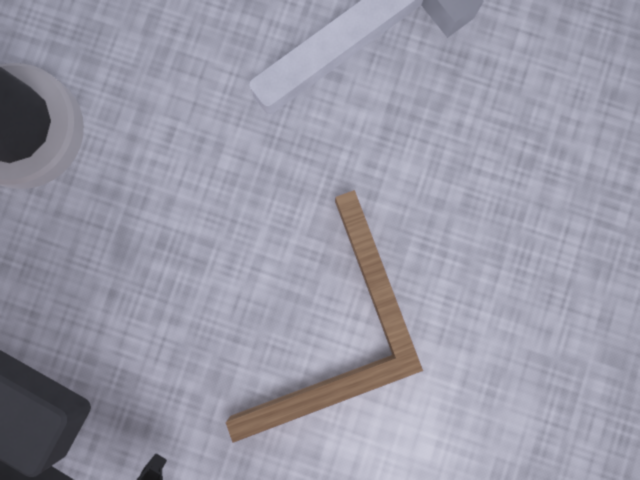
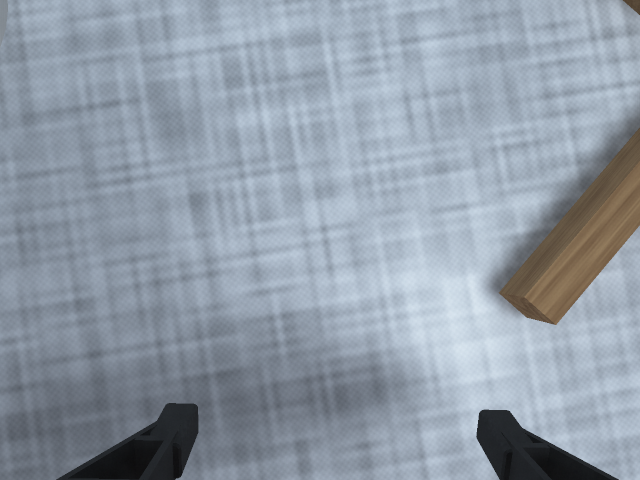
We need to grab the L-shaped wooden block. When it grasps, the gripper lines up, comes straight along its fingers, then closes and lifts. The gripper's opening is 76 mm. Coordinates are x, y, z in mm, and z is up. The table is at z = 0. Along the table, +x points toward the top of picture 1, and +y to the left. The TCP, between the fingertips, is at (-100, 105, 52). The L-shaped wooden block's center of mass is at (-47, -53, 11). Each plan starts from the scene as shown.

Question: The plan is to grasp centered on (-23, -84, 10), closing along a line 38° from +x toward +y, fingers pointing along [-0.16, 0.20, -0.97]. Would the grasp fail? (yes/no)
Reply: yes

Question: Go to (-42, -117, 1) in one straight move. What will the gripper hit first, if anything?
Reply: The L-shaped wooden block

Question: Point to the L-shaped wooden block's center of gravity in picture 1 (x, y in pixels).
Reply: (347, 337)

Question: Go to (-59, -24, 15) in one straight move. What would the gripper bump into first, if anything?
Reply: The L-shaped wooden block

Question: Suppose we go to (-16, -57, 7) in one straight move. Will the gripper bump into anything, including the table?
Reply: Yes.
